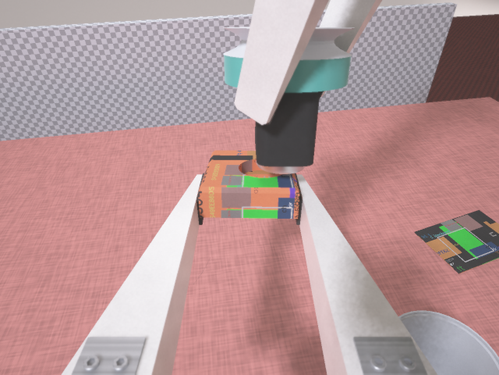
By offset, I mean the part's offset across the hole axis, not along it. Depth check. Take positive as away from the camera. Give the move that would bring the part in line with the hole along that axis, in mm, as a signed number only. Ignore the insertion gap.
+8.2
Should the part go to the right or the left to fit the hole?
It should go to the left.
